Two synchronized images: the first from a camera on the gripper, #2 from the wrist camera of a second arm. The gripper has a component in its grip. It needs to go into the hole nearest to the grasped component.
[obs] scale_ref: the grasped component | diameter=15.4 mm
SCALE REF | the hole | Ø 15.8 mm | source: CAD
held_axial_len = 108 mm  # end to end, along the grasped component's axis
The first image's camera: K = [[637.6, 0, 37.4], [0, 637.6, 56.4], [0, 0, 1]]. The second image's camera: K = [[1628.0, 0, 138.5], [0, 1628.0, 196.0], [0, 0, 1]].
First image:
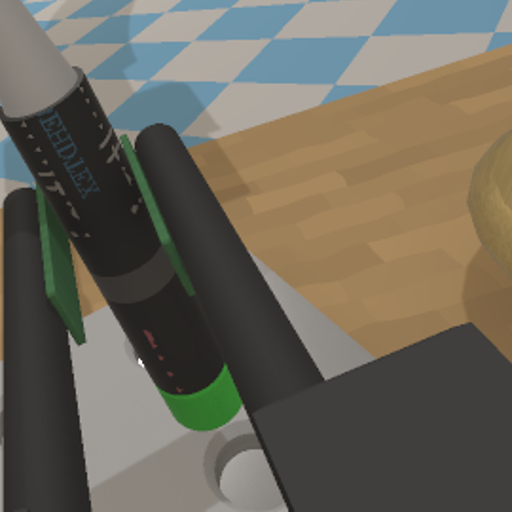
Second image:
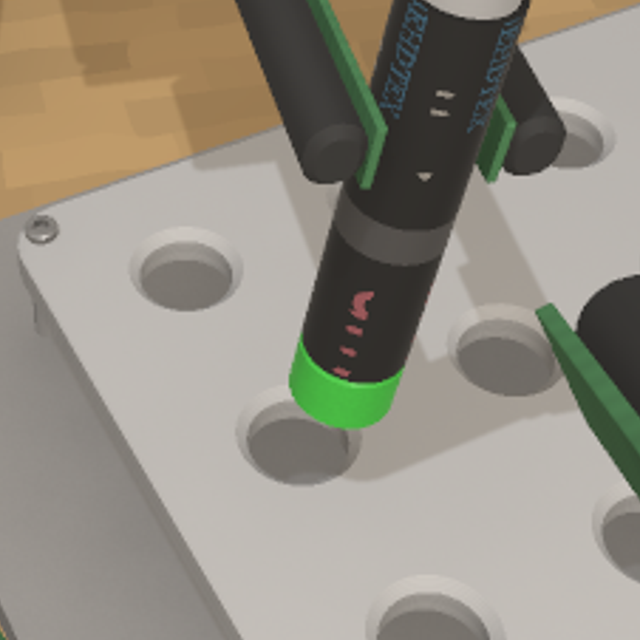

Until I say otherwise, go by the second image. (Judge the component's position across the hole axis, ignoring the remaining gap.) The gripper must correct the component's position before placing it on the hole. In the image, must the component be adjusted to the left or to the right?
To the left
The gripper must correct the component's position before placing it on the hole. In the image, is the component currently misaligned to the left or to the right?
To the right
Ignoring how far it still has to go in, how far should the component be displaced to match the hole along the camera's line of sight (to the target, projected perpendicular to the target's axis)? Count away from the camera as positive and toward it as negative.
+2.7 mm
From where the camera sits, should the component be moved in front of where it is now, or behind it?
behind
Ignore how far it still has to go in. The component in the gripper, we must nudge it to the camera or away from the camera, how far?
Away from the camera, 2.7 mm.
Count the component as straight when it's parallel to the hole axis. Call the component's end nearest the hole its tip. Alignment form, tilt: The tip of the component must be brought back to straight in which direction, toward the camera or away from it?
The tip must be brought back 3.6° away from the camera.
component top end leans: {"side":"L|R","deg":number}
{"side":"R","deg":7.0}
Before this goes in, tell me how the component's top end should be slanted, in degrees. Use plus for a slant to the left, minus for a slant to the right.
+7.0°
